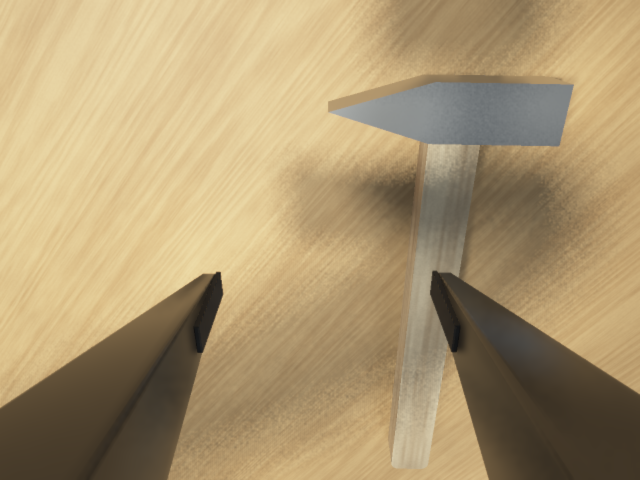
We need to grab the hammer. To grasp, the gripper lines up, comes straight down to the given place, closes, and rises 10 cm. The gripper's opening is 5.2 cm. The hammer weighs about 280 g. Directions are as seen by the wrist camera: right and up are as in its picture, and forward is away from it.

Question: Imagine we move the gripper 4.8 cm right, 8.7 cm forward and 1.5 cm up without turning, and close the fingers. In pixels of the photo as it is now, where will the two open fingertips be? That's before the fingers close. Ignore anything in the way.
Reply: (374, 229) and (496, 229)

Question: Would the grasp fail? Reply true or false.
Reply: false

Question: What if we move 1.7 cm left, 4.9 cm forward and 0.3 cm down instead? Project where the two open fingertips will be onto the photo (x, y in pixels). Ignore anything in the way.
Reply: (203, 278) and (351, 277)

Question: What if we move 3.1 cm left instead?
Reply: (99, 283) and (307, 282)

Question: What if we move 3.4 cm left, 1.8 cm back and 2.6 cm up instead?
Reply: (45, 167) and (289, 165)

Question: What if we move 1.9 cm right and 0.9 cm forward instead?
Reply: (299, 280) and (494, 279)

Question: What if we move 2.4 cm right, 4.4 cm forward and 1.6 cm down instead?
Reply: (319, 318) and (472, 318)

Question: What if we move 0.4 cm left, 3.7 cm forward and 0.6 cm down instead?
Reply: (232, 291) and (391, 291)
